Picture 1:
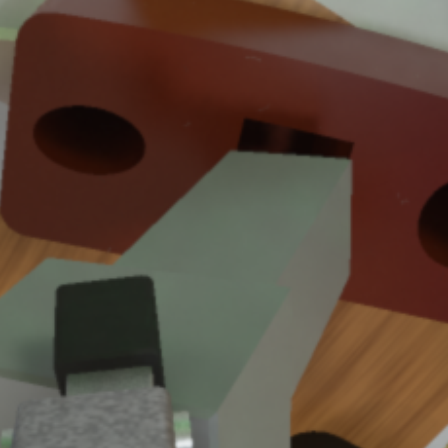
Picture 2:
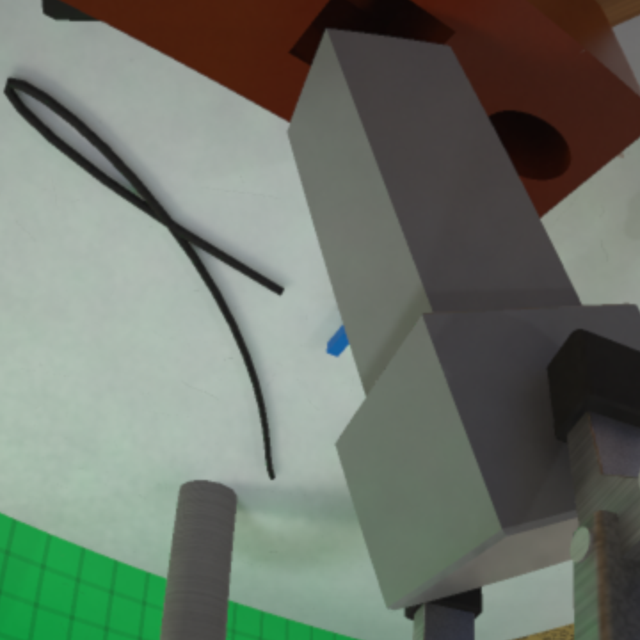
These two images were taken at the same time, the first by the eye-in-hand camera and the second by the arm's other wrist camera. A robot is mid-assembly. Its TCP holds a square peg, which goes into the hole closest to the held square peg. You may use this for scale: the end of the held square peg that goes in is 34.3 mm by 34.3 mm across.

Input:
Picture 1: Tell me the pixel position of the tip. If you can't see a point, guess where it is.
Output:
[292, 211]

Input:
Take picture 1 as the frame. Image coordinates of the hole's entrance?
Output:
[286, 180]

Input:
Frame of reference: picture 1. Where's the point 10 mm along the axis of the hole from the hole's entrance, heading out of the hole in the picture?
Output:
[288, 194]

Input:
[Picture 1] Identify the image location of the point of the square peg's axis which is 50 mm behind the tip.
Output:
[235, 293]

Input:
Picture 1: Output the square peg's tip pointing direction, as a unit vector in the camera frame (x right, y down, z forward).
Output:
[0.48, -0.48, 0.74]

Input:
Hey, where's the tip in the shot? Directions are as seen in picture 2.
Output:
[366, 86]

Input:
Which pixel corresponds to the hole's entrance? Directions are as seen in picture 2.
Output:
[371, 41]

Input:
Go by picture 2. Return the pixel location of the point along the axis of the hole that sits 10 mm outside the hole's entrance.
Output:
[369, 57]

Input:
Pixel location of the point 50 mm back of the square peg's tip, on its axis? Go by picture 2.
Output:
[423, 231]

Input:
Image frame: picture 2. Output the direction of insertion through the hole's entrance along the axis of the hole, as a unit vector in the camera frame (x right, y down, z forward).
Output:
[-0.06, -0.79, 0.61]

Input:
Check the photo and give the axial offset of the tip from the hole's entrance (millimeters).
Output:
23.9 mm

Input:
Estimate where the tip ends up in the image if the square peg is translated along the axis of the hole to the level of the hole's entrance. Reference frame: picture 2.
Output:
[369, 44]

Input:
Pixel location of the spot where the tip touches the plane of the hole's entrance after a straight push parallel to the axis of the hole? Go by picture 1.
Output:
[285, 177]

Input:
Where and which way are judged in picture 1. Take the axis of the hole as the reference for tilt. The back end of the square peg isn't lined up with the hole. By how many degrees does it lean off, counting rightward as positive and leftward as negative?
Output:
-19°

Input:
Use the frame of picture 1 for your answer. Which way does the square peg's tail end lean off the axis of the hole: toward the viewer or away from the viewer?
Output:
toward

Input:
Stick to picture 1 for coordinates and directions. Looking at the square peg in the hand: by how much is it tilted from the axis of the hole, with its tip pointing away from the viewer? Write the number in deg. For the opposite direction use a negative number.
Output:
+7

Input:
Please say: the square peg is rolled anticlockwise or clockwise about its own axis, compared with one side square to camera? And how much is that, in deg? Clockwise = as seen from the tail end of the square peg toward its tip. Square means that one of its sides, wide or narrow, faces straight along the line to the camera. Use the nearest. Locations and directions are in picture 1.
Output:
anticlockwise, 33°

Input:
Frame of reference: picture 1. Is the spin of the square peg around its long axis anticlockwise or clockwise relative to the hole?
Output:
anticlockwise

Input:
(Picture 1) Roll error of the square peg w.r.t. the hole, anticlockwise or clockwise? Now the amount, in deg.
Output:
anticlockwise, 17°

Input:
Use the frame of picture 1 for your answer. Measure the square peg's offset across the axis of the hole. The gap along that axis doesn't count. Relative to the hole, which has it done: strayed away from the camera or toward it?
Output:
toward

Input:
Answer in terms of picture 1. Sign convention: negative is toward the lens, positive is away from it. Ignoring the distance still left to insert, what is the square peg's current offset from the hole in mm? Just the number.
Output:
-1.1

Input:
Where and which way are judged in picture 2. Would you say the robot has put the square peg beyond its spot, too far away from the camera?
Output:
Yes

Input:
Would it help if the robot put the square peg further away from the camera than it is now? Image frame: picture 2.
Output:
No
